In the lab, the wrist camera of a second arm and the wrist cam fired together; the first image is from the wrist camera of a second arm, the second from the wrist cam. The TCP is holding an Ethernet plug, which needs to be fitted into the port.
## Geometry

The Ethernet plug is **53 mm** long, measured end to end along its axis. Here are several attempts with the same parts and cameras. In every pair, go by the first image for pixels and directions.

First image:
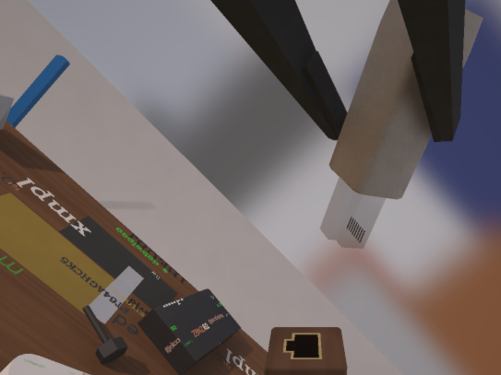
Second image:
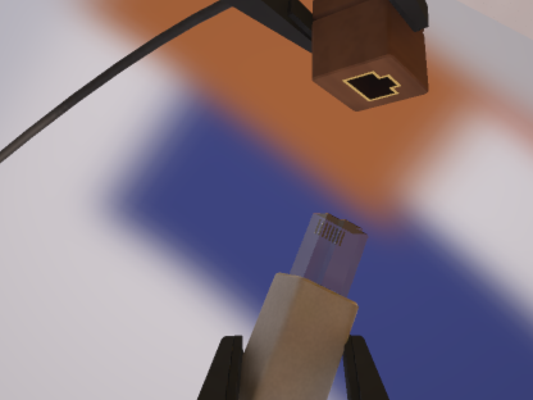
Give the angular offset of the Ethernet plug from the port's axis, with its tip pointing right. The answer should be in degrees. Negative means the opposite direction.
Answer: -18

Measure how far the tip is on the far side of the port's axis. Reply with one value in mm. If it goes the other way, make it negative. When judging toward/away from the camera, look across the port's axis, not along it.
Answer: +1

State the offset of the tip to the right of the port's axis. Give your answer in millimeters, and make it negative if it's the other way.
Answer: +9

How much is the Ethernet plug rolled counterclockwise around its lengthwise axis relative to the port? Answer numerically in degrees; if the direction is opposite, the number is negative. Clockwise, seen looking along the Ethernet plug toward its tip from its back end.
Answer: +25

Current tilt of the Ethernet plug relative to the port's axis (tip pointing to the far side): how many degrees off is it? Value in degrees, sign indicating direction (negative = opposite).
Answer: +10
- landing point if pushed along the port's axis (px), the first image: (338, 344)
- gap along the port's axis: 32 mm

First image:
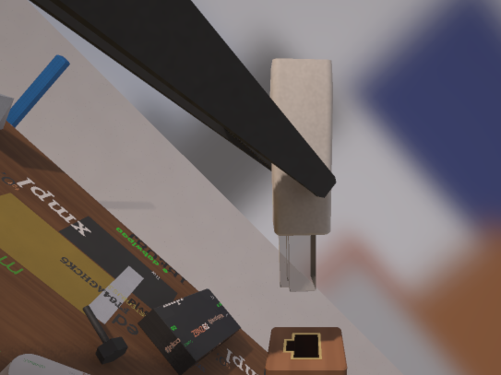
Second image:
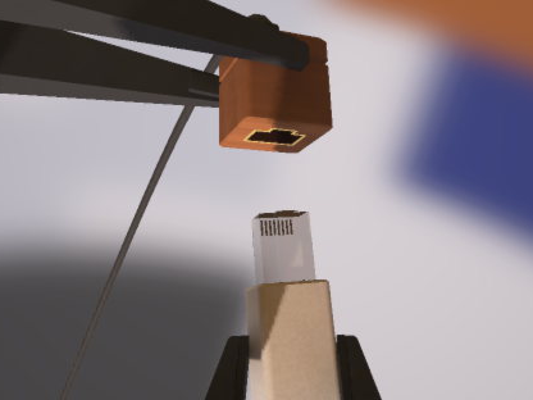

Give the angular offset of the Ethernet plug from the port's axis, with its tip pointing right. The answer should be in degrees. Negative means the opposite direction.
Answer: 0

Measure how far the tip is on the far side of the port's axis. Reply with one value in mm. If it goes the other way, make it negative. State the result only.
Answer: 0

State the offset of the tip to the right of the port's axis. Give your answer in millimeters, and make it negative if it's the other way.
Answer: -2

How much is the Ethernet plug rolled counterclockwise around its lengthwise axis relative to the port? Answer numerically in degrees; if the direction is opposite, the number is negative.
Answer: +6

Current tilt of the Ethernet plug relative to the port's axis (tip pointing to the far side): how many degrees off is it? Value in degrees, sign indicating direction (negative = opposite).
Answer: -3
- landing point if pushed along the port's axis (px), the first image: (300, 345)
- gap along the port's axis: 19 mm

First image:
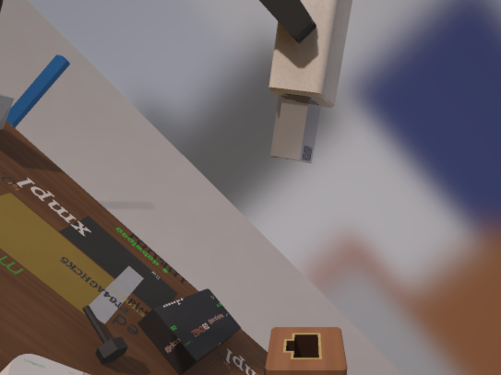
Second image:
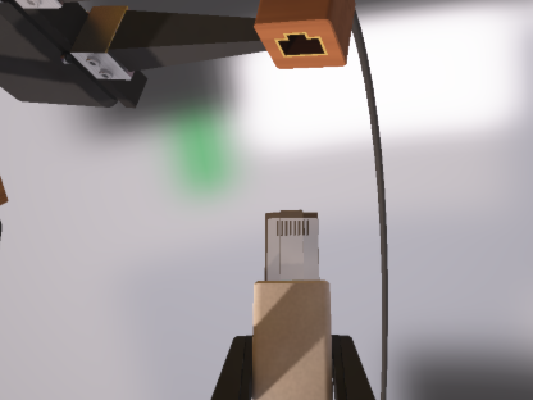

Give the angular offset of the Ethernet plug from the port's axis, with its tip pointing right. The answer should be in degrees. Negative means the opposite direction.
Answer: -9

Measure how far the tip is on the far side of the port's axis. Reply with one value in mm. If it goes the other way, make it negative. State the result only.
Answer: +7

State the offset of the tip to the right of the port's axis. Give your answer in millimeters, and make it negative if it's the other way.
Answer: -3

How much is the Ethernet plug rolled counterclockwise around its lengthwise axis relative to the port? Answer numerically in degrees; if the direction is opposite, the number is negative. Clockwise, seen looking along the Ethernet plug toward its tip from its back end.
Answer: -16

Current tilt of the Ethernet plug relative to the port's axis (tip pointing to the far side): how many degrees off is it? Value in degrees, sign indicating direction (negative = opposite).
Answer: -7
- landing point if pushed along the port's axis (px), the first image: (295, 332)
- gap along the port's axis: 50 mm

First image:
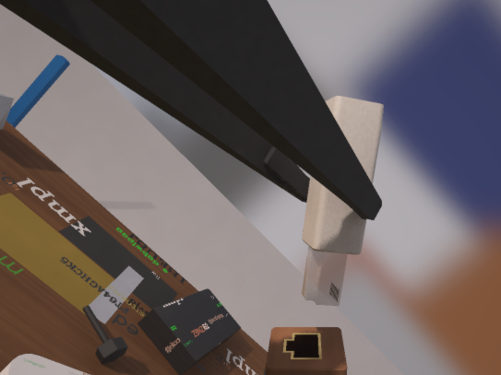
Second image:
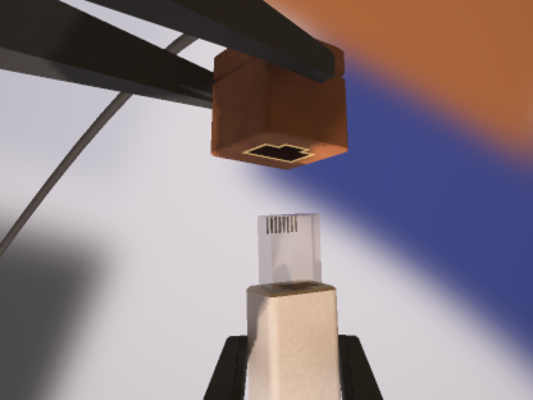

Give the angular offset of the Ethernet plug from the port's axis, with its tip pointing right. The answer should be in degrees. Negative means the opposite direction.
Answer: -8

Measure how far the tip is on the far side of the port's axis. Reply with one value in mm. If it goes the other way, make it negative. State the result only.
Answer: +6

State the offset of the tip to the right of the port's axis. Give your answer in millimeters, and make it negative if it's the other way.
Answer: +4

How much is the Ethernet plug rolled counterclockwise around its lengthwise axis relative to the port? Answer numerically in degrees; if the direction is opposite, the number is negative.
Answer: +12

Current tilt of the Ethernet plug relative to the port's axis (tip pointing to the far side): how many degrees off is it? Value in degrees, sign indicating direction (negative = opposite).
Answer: -8
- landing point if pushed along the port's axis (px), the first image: (321, 334)
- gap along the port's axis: 12 mm
